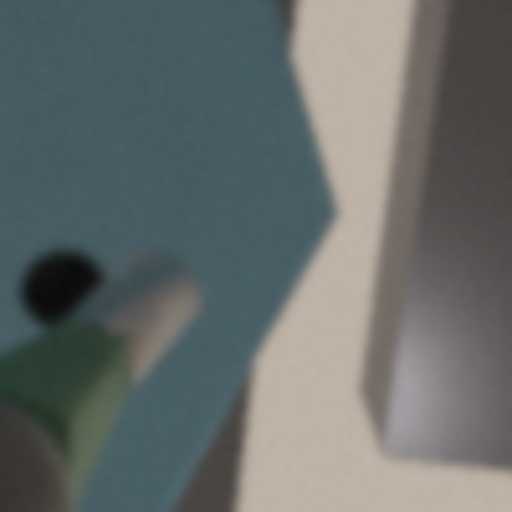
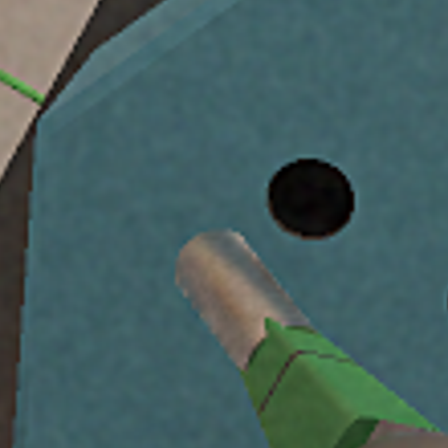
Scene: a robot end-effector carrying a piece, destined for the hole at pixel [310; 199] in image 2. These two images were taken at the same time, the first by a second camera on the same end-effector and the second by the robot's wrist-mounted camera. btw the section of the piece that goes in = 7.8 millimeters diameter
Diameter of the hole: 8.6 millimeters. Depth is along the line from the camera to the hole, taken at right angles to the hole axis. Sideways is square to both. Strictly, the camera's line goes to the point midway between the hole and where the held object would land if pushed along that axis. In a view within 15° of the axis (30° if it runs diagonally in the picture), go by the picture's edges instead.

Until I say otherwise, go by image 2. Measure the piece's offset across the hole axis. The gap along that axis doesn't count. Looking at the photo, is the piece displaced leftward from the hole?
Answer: Yes

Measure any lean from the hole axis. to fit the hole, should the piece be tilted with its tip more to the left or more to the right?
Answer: right

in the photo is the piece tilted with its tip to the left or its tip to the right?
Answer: left

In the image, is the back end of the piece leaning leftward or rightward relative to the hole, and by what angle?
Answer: Rightward, 34.2°

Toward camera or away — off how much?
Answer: 4.3 mm away from the camera.

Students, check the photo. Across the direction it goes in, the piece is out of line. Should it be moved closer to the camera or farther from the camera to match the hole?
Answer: Closer

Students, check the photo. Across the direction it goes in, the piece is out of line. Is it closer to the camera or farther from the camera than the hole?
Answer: Farther
